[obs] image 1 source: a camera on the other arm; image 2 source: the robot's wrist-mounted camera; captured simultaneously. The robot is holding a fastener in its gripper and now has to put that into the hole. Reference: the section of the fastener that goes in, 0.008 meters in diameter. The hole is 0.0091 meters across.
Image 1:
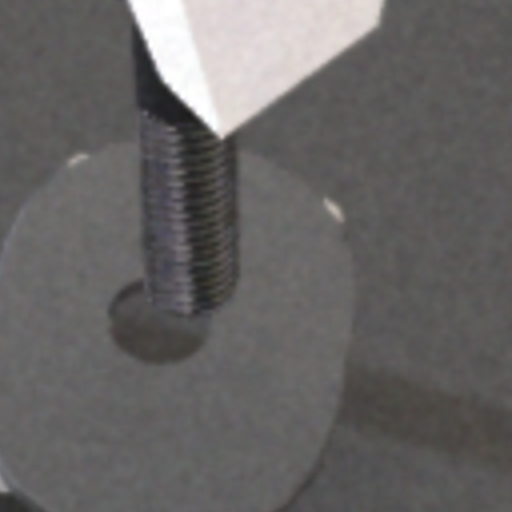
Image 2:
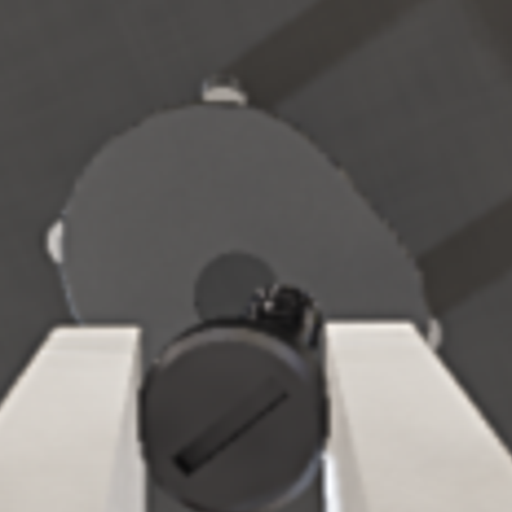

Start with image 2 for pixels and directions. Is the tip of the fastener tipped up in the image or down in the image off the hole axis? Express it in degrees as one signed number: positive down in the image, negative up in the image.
0.0
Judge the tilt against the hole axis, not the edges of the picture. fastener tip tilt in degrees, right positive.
6.9
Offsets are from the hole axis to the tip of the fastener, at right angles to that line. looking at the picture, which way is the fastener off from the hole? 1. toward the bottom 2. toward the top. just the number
1
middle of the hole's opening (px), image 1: (159, 320)
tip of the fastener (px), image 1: (191, 283)
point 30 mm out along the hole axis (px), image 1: (176, 111)
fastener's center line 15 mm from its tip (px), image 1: (188, 162)
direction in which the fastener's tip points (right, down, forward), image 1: [0.07, 0.68, 0.73]
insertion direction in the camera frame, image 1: [0.00, 0.61, 0.79]
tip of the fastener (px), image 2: (283, 321)
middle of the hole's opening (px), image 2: (237, 294)
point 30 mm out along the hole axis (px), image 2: (238, 350)
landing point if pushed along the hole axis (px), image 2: (279, 301)
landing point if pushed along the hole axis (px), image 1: (183, 359)
